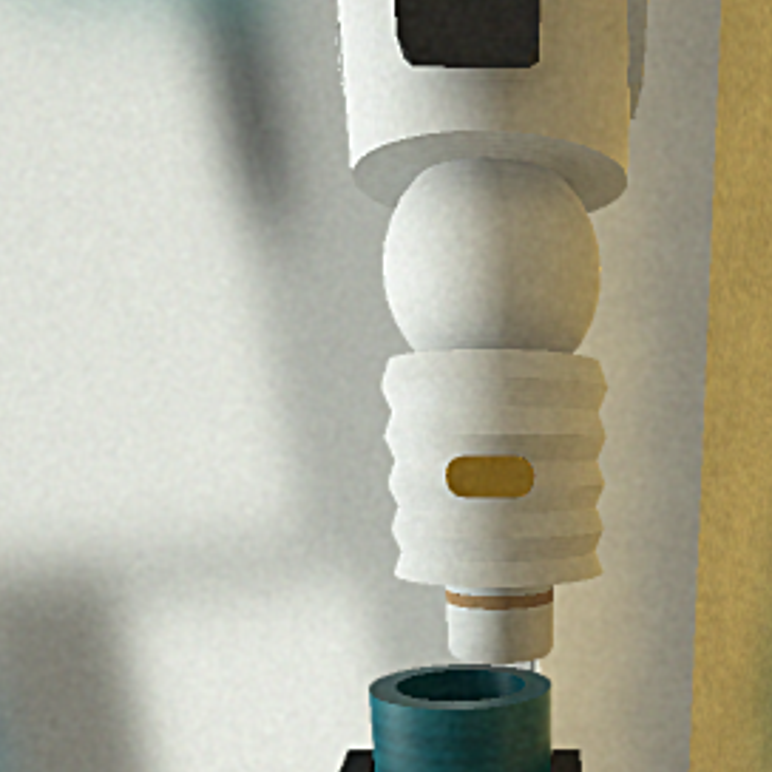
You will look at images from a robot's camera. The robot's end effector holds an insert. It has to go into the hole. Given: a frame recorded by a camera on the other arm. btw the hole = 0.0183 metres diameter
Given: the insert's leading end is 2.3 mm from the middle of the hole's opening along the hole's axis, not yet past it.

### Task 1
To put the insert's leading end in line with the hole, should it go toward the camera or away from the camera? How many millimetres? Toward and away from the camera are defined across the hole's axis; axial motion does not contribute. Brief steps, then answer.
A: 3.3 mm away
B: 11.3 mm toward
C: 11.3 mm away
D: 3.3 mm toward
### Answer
Tip at (501, 651), hole at (461, 684)
Gap along the axis ≈ 2.3 mm
Pushed straight in, it lands at (501, 665)
Its miss has a component of 17.7 px away from the camera
Scale that way ≈ 1.57 px/mm
Offset = 17.7 / 1.57 = 11.3 mm
So: B
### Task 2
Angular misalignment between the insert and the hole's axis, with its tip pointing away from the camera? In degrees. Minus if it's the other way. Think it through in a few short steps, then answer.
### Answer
If it were straight, the insert would be seen about 78° from end-on
It's seen about 76° from end-on
Its rear end leans 78 - 76 = 2° toward the camera, so its tip points away from the camera
So: +2
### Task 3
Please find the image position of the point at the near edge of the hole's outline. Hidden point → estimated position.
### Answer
(459, 701)
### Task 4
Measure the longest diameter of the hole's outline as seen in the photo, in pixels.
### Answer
130 px
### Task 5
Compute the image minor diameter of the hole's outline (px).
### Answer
32 px
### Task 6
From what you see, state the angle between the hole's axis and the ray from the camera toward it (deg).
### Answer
76 degrees
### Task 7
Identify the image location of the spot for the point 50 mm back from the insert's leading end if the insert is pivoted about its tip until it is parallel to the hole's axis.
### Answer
(493, 281)
